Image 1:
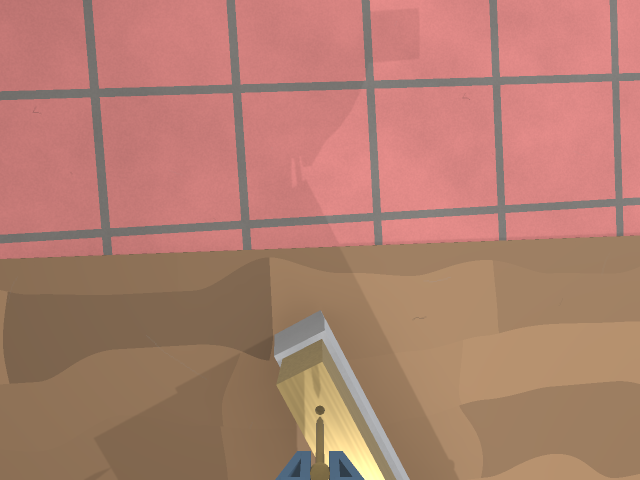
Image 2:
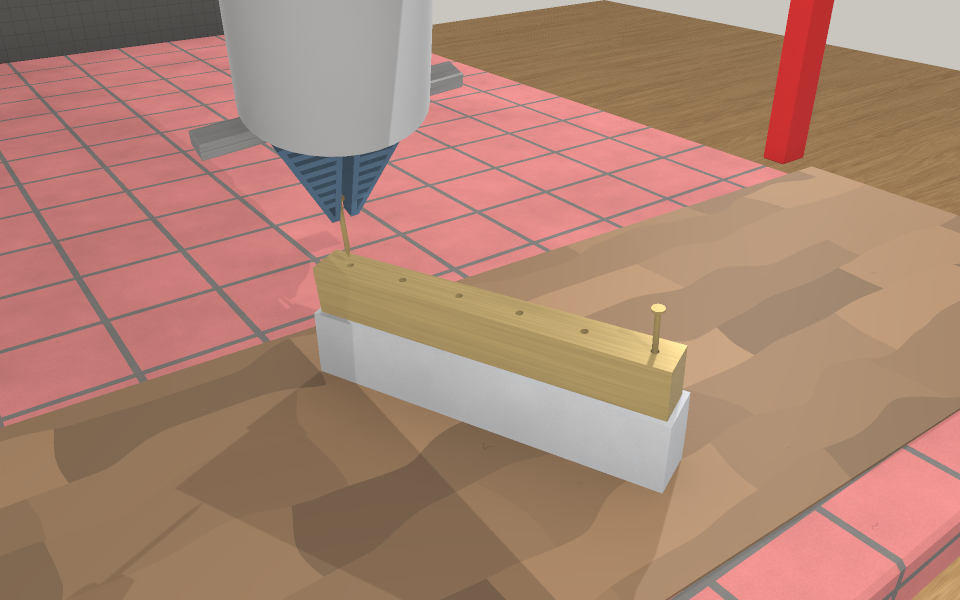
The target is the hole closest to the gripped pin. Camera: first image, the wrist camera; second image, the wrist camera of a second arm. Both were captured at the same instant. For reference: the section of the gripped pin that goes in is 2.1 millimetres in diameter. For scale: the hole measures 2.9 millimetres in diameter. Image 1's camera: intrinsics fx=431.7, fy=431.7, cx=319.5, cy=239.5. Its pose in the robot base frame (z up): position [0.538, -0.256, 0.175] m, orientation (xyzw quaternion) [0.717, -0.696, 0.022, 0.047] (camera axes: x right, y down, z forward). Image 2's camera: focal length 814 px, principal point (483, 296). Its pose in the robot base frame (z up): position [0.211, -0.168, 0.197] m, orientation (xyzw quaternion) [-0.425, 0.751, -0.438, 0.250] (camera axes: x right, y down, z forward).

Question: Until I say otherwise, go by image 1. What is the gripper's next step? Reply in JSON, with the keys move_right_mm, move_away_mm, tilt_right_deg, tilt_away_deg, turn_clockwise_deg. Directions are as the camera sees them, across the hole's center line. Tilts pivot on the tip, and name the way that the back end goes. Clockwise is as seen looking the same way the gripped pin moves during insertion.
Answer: {"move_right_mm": 0.0, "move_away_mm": 0.0, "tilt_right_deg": 0, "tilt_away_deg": 0, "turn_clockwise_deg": 0}

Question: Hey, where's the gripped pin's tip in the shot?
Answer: (319, 416)

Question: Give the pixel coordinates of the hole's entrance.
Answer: (319, 410)

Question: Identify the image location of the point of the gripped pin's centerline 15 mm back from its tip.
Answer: (319, 446)

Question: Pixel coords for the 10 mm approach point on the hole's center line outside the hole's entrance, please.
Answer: (319, 428)

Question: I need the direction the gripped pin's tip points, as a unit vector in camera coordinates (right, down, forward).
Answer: [0.00, -0.09, 1.00]

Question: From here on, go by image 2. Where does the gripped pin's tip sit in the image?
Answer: (348, 257)

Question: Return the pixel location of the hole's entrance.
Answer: (350, 265)

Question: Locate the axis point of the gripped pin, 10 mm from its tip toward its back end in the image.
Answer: (344, 234)

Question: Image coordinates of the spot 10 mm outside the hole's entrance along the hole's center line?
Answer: (346, 243)

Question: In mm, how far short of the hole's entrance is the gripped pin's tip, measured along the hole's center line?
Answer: 3.8 mm

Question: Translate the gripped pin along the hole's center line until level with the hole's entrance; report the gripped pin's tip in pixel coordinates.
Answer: (350, 265)

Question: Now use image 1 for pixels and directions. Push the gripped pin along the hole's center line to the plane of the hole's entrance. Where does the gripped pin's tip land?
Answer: (319, 410)
